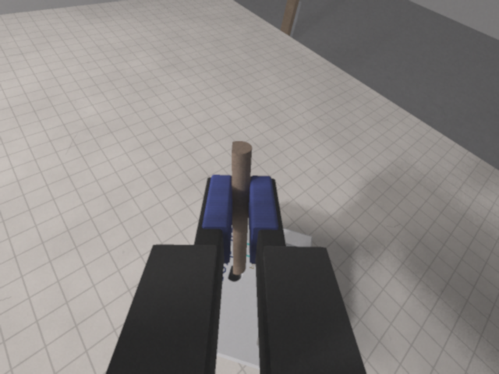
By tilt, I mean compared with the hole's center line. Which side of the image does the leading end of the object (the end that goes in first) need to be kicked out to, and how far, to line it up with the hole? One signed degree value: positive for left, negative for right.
6°
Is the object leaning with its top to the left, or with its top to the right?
Top to the left
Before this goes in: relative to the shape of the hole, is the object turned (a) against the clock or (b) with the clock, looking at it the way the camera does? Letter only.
a
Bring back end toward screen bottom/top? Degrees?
Toward screen bottom, 16°
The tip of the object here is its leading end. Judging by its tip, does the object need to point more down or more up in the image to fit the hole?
up
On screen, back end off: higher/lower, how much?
Higher, 16°
